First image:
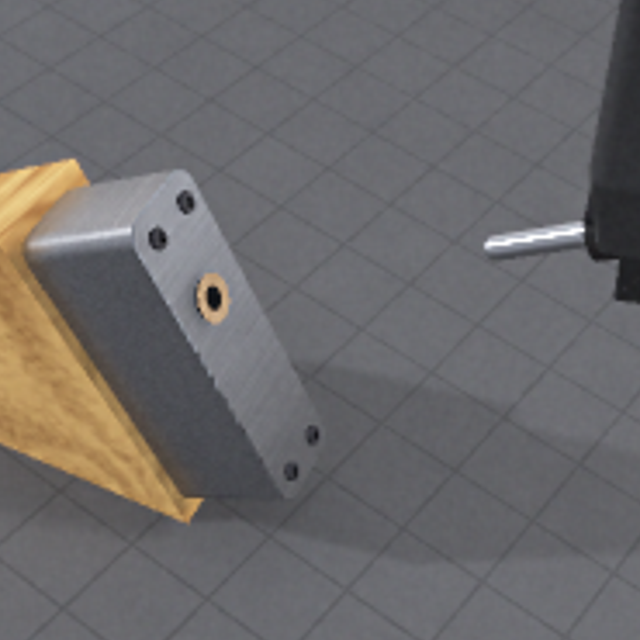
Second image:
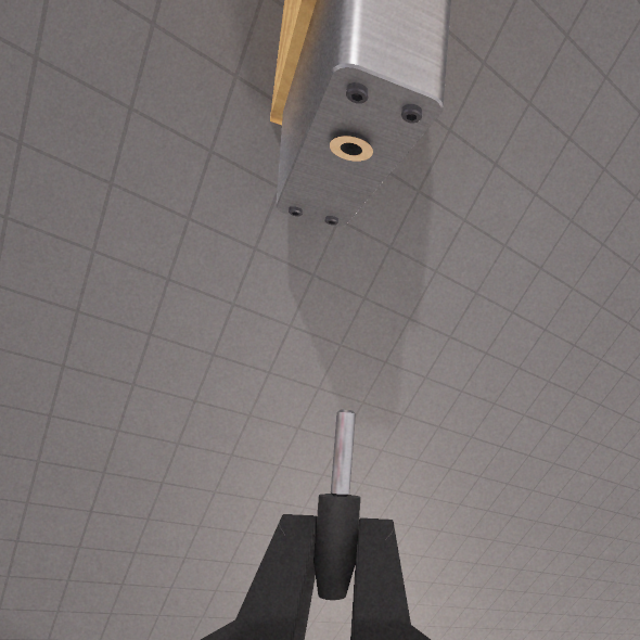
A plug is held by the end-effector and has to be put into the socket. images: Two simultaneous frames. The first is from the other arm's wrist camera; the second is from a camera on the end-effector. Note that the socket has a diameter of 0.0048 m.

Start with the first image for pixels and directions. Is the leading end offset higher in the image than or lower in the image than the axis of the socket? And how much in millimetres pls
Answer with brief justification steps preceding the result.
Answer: Leading end at (489, 249), socket at (213, 298)
Gap along the axis ≈ 55.9 mm
Pushed straight in, it lands at (214, 279)
Its miss has a component of 18.5 px up in the image
Scale that way ≈ 5.52 px/mm
Offset = 18.5 / 5.52 = 3.4 mm
So: 3.4 mm higher
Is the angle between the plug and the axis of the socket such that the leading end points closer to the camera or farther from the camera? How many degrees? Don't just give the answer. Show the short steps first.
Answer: Leading end at (489, 249)
10 mm back along its center line: (546, 240)
If it were straight, that would be at (548, 243)
The difference has a component of 1.5 px closer to the camera
At about 2.62 px/mm, that's 1.5 / 2.62 = 0.6 mm
Its back end leans asin(0.6 / 10) = 3° that way, so its leading end points farther from the camera
So: 3 degrees farther
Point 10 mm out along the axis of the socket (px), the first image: (256, 293)
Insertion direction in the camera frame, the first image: [-0.82, -0.04, 0.58]
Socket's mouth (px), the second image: (351, 149)
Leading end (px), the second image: (346, 410)
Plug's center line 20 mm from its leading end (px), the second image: (339, 505)
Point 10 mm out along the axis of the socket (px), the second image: (347, 195)
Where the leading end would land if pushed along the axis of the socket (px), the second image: (366, 147)
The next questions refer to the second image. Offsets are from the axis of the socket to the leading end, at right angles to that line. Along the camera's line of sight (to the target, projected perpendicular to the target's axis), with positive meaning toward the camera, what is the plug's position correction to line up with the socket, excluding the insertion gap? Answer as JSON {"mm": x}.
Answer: {"mm": -1.6}
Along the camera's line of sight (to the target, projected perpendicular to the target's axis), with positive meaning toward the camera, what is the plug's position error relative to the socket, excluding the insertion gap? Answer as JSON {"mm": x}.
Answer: {"mm": 1.6}
